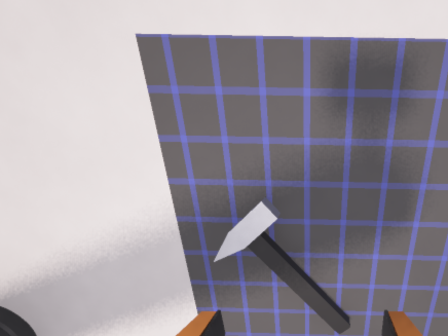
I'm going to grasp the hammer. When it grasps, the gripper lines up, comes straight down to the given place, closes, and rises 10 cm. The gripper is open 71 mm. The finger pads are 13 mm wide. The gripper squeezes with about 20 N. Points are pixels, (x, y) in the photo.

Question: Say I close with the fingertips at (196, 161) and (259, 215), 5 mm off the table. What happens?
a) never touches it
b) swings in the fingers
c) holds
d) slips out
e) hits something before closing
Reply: e
